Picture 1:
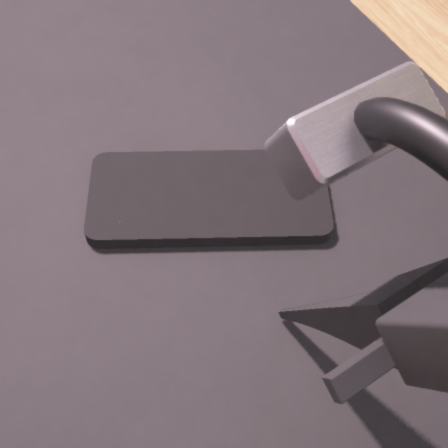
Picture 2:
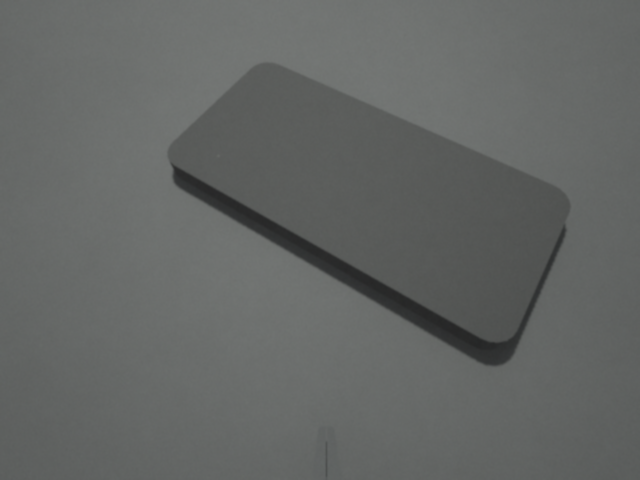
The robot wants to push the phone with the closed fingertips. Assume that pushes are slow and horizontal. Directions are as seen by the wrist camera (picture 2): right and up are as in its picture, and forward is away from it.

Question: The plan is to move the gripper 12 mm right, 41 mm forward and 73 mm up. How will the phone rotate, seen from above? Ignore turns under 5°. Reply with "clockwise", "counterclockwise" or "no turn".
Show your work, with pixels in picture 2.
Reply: The push goes from (326, 431) to (357, 191).
In picture 2, it goes mostly up.
The center of mass is at (359, 181).
The push's line passes through the center of mass.
Pushing up, through the center of mass, slides it with almost no turn.
Answer: no turn

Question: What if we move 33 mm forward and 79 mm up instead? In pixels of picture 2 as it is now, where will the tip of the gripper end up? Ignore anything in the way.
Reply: (325, 173)

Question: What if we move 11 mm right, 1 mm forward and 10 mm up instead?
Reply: (364, 395)
